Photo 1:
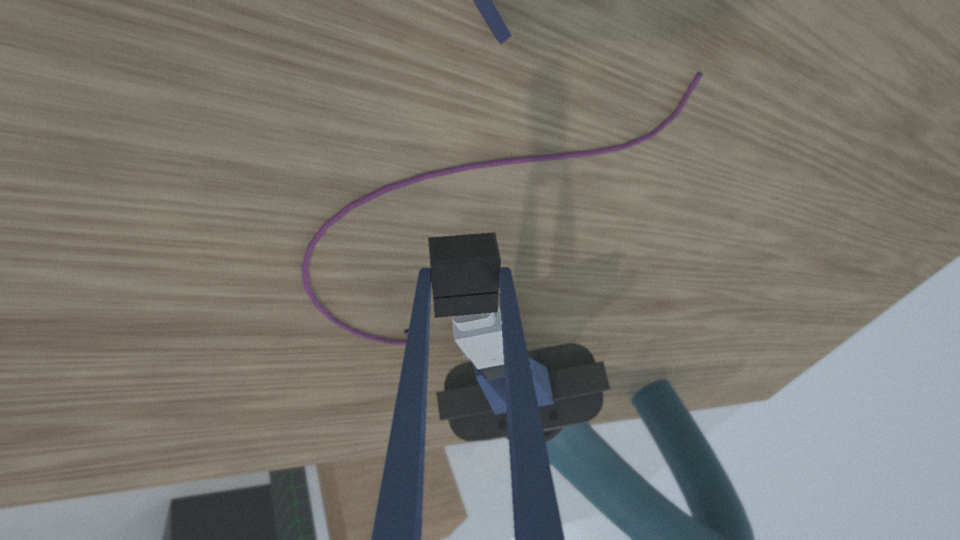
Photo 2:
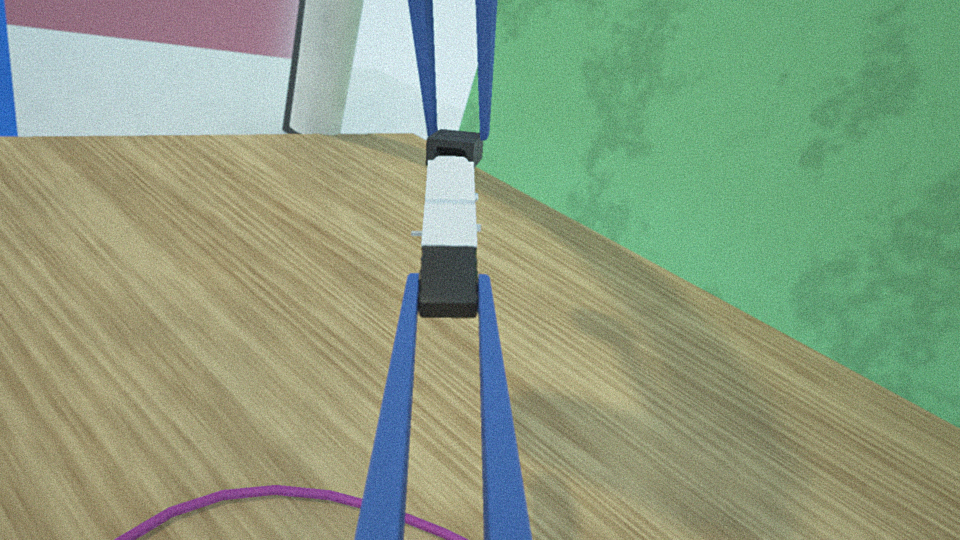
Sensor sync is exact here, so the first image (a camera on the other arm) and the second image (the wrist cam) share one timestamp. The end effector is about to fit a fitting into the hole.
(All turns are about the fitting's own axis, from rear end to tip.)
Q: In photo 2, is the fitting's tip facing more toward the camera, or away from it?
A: Away
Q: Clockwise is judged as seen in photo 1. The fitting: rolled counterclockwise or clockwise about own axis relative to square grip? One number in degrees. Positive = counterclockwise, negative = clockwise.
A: 0
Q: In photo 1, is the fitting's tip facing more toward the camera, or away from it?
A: Toward
